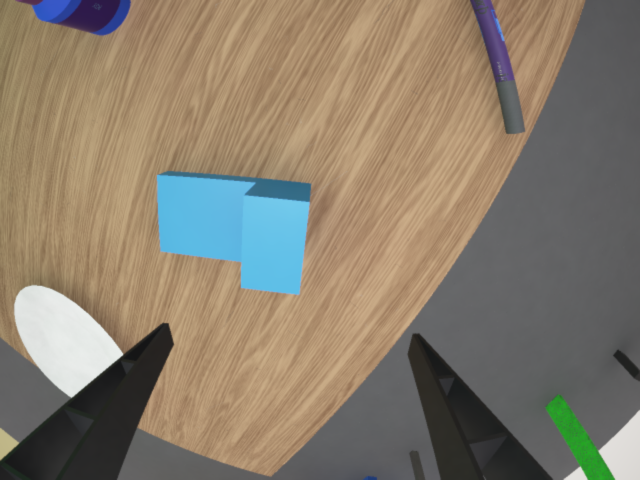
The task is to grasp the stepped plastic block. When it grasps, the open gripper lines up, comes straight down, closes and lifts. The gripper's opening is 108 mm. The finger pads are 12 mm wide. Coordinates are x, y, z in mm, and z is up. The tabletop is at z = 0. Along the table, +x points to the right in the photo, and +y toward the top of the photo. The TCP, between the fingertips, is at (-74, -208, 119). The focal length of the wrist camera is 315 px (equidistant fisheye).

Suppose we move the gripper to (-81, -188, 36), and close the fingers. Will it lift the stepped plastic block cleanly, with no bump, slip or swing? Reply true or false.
true

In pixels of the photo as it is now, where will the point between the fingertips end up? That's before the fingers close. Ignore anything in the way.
(285, 232)
